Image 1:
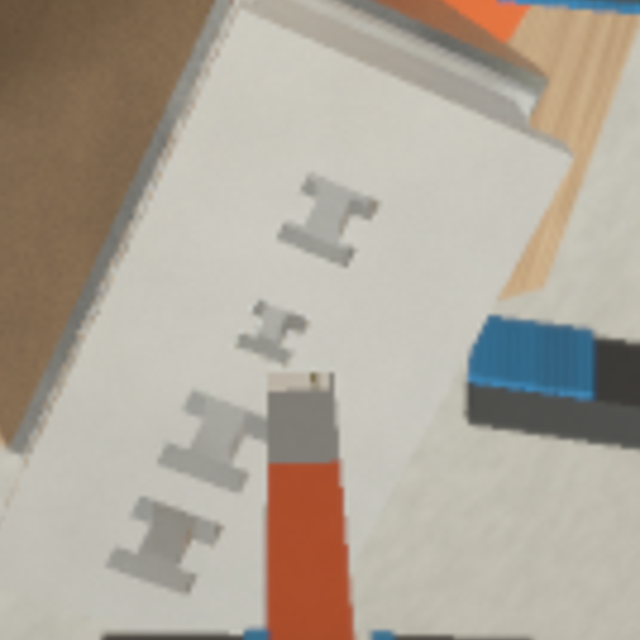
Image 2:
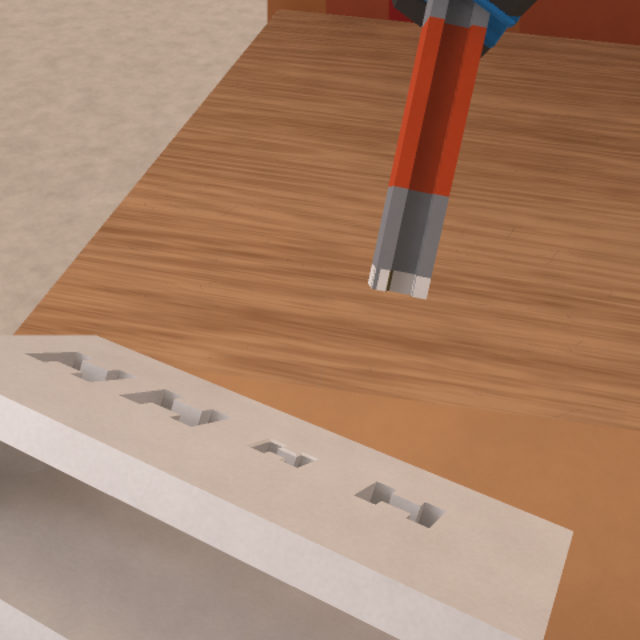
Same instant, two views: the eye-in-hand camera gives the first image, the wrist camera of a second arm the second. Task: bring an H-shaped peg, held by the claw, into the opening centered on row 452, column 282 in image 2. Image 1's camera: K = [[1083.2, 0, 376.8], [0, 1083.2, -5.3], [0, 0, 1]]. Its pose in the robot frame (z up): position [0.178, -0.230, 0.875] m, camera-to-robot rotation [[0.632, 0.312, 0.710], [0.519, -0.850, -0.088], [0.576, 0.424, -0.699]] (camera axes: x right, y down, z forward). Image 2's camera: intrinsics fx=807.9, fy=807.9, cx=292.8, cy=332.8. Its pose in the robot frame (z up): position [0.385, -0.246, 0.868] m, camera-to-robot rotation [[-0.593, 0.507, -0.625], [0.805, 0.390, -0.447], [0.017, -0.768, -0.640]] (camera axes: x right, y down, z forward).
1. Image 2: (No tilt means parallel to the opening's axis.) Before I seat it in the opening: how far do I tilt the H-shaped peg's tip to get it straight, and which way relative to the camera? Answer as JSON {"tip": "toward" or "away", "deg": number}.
{"tip": "toward", "deg": 3}
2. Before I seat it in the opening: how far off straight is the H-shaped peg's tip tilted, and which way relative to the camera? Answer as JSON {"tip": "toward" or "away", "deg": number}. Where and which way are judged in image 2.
{"tip": "away", "deg": 3}
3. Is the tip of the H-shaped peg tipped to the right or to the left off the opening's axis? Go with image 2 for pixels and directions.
right
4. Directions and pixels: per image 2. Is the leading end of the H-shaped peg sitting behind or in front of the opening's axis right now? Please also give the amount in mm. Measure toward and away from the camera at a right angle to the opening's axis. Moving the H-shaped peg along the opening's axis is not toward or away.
in front, 3.7 mm
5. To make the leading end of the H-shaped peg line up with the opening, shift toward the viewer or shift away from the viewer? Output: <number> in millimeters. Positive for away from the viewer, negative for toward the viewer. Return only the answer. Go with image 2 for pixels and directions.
3.7
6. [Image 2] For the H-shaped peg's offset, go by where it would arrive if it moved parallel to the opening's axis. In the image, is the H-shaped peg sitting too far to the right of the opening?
Yes
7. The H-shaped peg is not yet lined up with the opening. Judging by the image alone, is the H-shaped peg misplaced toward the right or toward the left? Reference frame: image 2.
Toward the right
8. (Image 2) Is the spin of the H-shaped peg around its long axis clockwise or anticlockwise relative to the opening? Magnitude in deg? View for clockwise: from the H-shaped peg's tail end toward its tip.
anticlockwise, 23°
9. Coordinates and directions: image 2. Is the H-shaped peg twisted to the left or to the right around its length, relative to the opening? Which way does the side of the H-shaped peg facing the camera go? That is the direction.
right
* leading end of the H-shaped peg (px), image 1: (299, 399)
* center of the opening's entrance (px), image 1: (271, 334)
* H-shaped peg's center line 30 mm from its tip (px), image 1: (306, 590)
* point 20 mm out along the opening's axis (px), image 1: (266, 406)
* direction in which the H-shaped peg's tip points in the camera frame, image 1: [-0.09, -0.33, 0.94]
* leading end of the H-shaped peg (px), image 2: (396, 291)
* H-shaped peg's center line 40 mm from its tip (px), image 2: (451, 36)
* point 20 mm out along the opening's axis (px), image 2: (317, 341)
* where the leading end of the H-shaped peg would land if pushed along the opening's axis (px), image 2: (335, 476)
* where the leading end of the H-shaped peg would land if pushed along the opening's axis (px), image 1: (300, 282)
